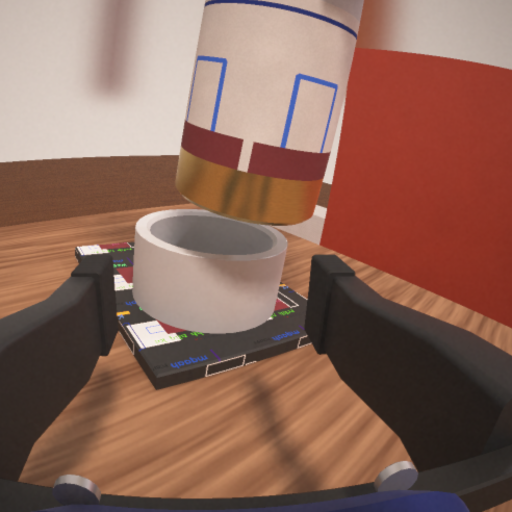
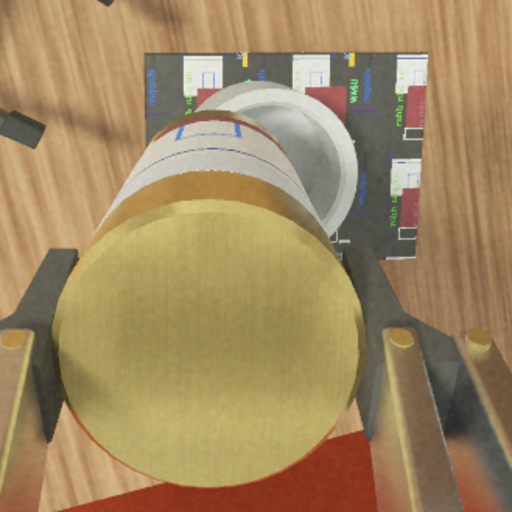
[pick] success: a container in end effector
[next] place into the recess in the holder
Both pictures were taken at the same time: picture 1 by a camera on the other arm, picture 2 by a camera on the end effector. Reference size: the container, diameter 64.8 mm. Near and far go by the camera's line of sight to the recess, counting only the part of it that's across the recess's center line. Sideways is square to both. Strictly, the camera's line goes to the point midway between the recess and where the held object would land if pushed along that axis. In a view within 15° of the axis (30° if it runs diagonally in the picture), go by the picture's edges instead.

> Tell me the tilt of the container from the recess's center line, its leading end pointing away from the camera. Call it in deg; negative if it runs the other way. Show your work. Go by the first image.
If it were straight, the container would be seen about 78° from end-on
It's seen about 73° from end-on
Its back end leans 78 - 73 = 5° nearer to the camera, so its leading end points further from the camera
Answer: 5

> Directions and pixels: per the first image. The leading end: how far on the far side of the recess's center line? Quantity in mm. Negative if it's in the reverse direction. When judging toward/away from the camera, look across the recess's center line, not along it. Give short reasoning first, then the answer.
The first image: leading end at (244, 198), recess at (212, 230)
The second image: leading end at (214, 186), recess at (271, 178)
Let g be the gap along the axis, d the offset away from the first image's camera, and s the offset to the right in the first image
s ≈ 13.6 mm
In the first image it looks 16.5 mm out along the axis: 0.95 g + 0.3 d - 0.01 s = 16.5
In the second image it looks -12.0 mm out along the axis: 0.31 g + 0.91 d + 0.27 s = -12.0
Solving: g = 25.7 mm, d = -26.0 mm
Answer: -26.0

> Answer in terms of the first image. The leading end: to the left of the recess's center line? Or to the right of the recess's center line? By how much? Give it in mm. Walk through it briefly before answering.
Leading end at (244, 198), recess at (212, 230)
Gap along the axis ≈ 25.6 mm
Pushed straight in, it lands at (236, 249)
Its miss has a component of 26.6 px to the right
Scale that way ≈ 1.96 px/mm
Offset = 26.6 / 1.96 = 13.6 mm
Answer: right, 13.6 mm

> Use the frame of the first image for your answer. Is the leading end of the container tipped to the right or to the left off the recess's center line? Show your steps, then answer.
Leading end at (244, 198)
50 mm back along its center line: (267, 90)
If it were straight, that would be at (258, 89)
The difference has a component of 7.8 px to the right
At about 2.31 px/mm, that's 7.8 / 2.31 = 3.4 mm
Its back end leans asin(3.4 / 50) = 4° that way, so its leading end points to the left
Answer: left

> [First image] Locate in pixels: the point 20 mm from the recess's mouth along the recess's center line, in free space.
(216, 194)

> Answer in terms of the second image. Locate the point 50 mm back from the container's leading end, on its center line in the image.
(213, 224)

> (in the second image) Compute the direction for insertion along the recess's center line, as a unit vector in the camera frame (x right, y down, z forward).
[-0.12, -0.19, 0.97]

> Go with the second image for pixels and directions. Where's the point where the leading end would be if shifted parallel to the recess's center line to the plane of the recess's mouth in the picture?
(208, 171)

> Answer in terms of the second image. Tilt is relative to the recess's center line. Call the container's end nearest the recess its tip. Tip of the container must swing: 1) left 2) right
1

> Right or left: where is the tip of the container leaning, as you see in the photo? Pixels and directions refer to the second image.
right
